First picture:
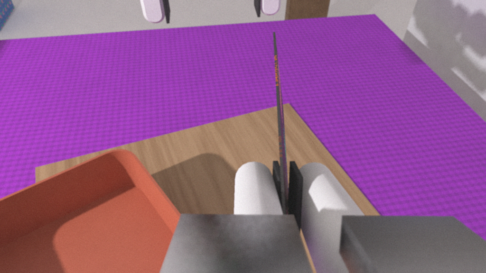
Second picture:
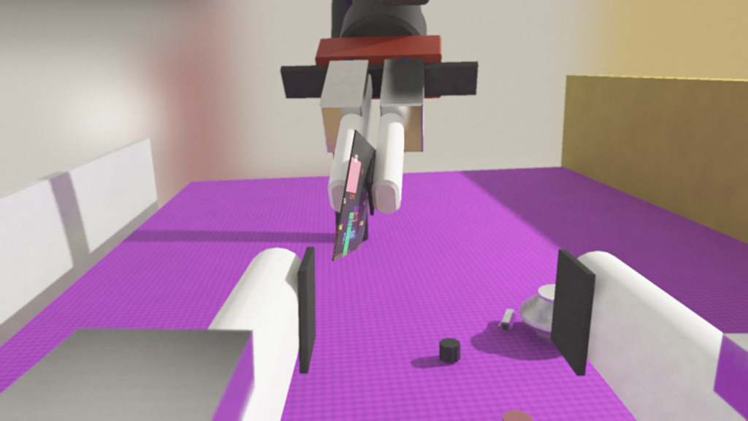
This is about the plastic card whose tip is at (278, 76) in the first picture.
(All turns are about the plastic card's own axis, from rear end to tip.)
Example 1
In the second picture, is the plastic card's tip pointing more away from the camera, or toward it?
Toward

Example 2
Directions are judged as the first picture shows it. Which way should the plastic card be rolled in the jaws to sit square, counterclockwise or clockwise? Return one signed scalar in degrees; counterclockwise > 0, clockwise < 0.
-10
